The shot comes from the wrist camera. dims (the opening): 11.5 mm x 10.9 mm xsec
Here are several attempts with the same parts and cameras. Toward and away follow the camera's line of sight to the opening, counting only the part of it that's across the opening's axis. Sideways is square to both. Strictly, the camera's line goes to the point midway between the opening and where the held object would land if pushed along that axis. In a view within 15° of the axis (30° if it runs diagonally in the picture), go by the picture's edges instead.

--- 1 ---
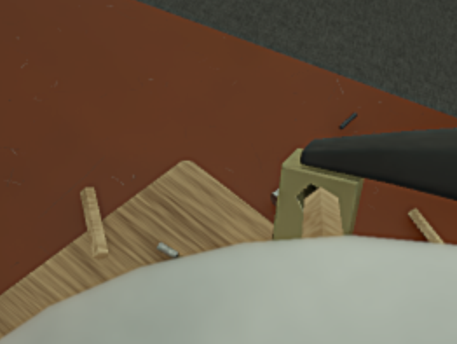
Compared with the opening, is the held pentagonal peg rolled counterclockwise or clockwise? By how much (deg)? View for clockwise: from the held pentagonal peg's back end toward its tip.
clockwise, 6°

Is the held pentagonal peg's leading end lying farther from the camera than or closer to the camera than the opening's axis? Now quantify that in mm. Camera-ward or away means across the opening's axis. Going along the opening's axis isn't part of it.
closer, 6 mm

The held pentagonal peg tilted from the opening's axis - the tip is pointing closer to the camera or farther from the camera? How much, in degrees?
farther, 9°
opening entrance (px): [313, 200]
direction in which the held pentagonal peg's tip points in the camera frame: [0.00, -0.31, 0.95]

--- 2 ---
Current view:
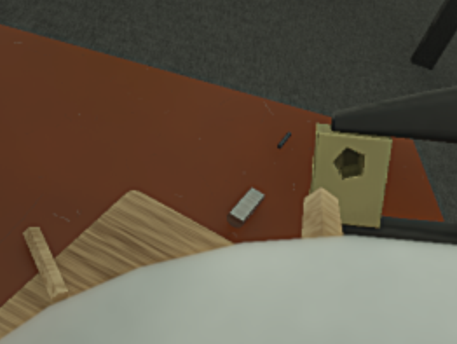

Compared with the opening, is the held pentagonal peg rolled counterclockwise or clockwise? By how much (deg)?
clockwise, 13°

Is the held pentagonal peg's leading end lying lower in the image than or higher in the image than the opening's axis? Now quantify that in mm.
lower, 7 mm

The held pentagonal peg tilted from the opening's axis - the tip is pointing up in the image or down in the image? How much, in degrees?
up, 2°
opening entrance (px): [349, 164]
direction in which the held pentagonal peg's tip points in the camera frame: [0.00, -0.31, 0.95]

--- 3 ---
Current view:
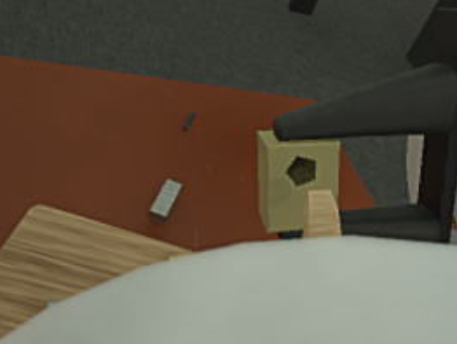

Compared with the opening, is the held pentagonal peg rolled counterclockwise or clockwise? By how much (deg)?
counterclockwise, 23°

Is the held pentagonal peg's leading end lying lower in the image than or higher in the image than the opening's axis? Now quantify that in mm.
lower, 2 mm

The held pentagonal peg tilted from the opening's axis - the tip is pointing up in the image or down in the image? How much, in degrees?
down, 3°
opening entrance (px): [301, 171]
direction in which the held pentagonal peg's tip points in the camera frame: [0.00, -0.31, 0.95]

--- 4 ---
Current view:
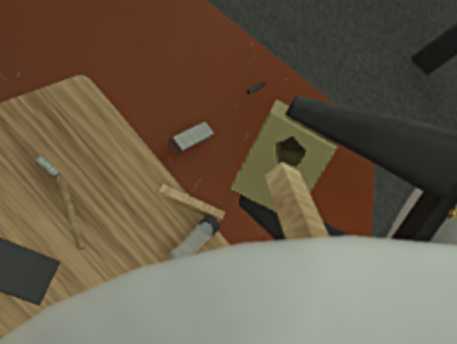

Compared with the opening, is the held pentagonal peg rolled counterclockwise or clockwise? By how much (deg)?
counterclockwise, 12°

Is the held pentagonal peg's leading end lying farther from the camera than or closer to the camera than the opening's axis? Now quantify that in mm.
0 mm

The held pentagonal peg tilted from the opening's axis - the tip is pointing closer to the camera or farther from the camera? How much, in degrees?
closer, 5°
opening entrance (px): [289, 152]
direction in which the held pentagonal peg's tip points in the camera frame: [-0.25, -0.49, 0.84]

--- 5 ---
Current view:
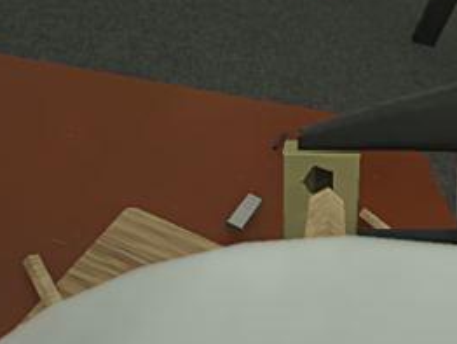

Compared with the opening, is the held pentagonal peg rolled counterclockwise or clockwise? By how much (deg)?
clockwise, 25°

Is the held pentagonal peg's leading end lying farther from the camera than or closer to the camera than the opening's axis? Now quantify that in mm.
farther, 1 mm

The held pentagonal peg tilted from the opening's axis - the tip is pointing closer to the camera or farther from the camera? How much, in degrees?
0°
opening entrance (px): [319, 182]
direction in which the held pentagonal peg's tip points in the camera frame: [0.03, -0.31, 0.95]

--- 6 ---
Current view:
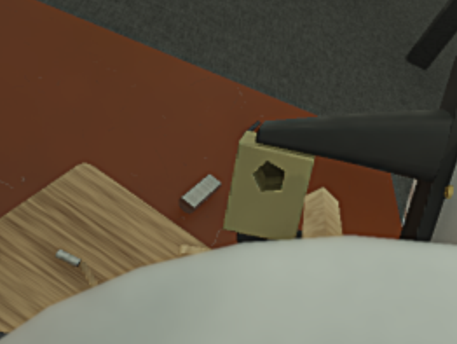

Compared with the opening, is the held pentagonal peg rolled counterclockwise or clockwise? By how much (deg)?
clockwise, 15°

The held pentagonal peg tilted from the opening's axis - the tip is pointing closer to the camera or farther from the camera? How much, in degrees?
0°
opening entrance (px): [269, 177]
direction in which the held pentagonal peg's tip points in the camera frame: [0.00, -0.31, 0.95]
